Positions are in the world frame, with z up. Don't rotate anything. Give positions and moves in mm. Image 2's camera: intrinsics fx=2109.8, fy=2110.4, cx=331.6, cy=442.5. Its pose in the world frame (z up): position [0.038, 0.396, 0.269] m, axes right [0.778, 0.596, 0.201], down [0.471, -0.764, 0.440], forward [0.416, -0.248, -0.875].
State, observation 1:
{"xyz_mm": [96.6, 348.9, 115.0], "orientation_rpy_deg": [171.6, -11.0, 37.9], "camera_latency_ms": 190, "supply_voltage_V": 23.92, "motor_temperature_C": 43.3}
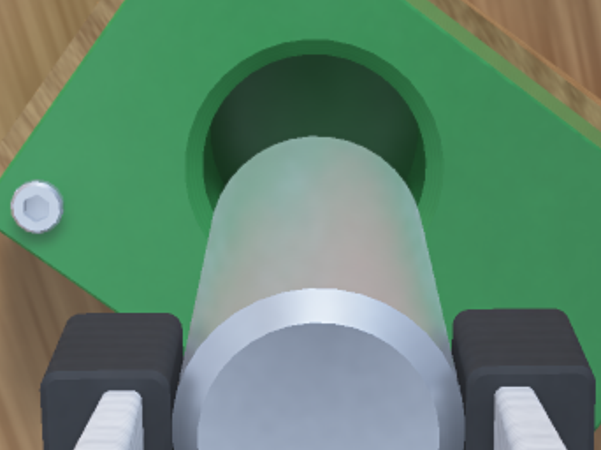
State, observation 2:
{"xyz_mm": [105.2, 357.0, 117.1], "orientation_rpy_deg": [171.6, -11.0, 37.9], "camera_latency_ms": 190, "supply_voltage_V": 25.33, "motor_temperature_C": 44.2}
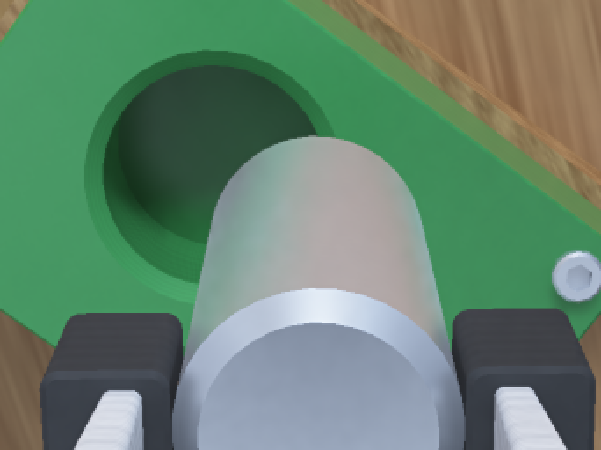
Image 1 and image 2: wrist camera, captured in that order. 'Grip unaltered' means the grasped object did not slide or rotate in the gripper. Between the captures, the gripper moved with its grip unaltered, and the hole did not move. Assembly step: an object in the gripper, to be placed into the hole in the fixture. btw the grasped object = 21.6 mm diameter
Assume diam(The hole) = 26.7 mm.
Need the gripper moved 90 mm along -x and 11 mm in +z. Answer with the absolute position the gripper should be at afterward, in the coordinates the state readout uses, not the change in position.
[15.2, 357.0, 128.1]
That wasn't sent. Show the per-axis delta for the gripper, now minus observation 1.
[8.6, 8.1, 2.1]
